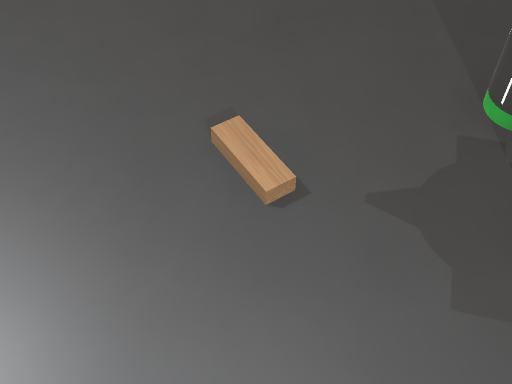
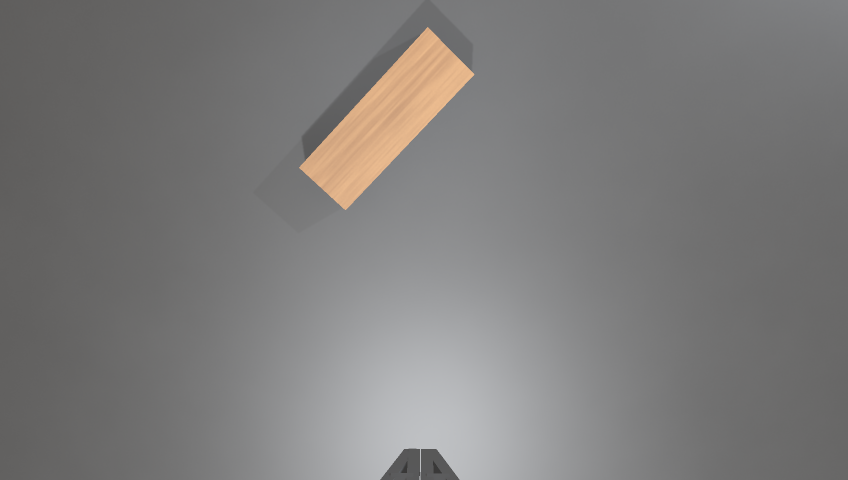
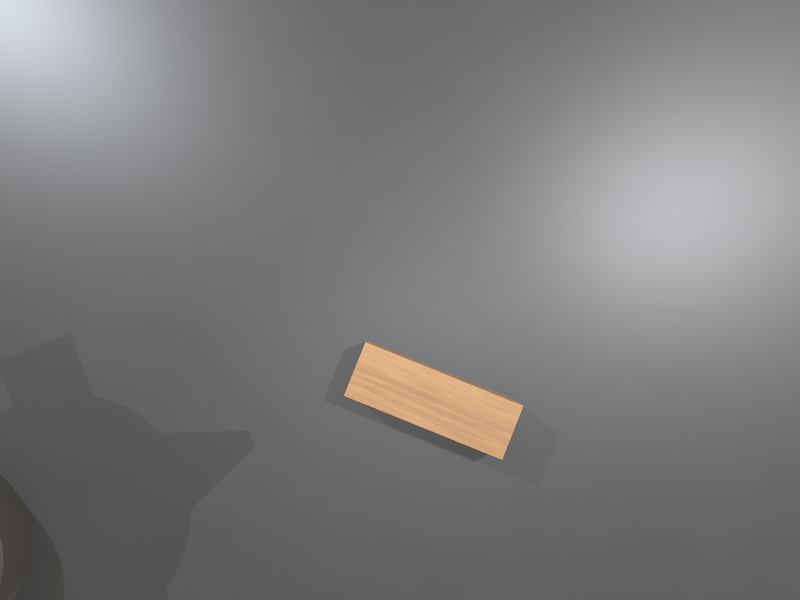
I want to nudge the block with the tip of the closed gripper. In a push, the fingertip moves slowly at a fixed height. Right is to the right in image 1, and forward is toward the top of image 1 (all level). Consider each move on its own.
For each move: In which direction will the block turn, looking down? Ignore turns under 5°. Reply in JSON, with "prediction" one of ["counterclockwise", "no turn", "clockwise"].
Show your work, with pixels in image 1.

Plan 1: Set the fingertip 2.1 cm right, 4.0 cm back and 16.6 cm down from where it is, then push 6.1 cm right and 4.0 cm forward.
Center of mass: (251, 158)
Path: (195, 202) to (277, 162)
Looking along the push, its line passes 1.2 cm right of the center of mass.
Pushing on the right turns it counterclockwise.
Answer: {"prediction": "counterclockwise"}

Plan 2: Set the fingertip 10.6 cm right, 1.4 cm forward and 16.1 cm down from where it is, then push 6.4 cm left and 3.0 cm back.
Center of mass: (251, 158)
Path: (307, 146) to (225, 174)
Looking along the push, its line passes 0.8 cm left of the center of mass.
Pushing on the left turns it clockwise.
Answer: {"prediction": "clockwise"}

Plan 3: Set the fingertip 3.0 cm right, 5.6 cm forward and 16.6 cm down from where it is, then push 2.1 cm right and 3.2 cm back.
Center of mass: (251, 158)
Path: (214, 113) to (238, 141)
Looking along the push, its line passes 0.3 cm left of the center of mass.
That leaves almost no lever to turn it.
Answer: {"prediction": "no turn"}
